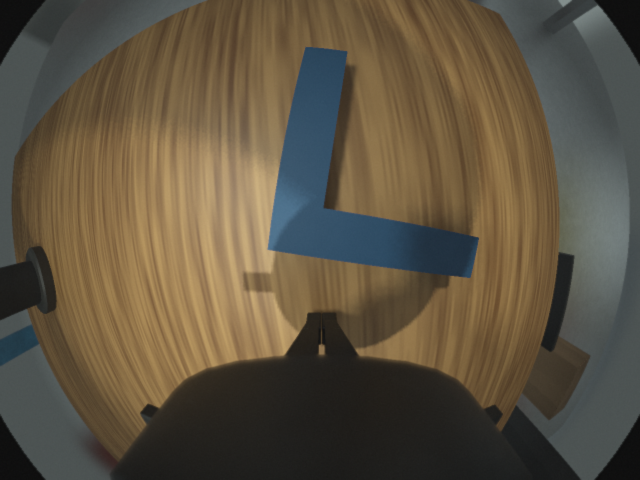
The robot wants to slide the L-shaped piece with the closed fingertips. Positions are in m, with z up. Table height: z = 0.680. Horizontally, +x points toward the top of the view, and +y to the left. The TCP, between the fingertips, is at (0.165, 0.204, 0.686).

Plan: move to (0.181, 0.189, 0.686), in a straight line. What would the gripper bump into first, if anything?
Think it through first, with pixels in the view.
Path of the gripper's tip: (321, 320) to (349, 294)
Height above the table: 0.006 m to 0.006 m
Nothing is in the way.
Answer: Nothing

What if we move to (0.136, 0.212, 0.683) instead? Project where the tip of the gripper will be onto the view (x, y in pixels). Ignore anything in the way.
(308, 357)
